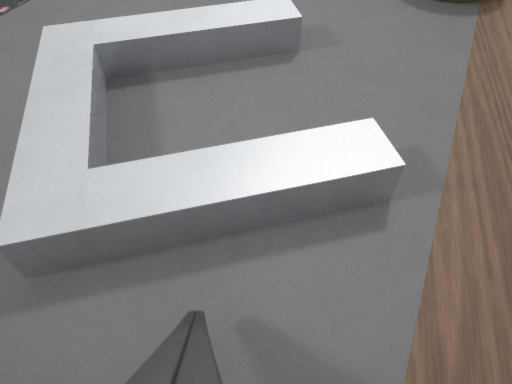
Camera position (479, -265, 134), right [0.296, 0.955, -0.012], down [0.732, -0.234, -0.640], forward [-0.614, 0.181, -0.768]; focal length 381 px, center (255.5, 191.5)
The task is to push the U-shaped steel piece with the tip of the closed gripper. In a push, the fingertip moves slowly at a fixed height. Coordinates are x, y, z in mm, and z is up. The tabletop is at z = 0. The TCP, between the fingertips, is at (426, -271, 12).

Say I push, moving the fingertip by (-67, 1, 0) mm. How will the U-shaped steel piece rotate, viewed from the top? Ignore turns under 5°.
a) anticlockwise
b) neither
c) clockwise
b

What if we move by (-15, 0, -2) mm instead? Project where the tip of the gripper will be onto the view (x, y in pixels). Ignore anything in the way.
(189, 278)

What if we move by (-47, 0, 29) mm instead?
(158, 155)
